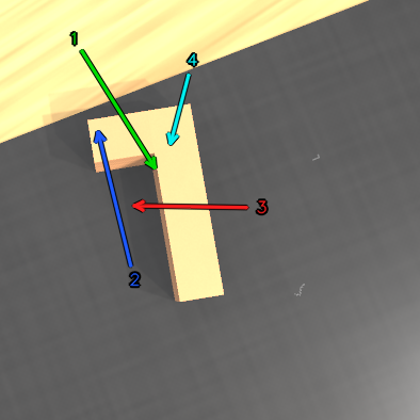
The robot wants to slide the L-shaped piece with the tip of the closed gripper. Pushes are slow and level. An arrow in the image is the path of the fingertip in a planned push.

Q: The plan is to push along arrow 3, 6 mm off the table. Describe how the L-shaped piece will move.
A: It slides, and turns clockwise by about 35° (seen from above).
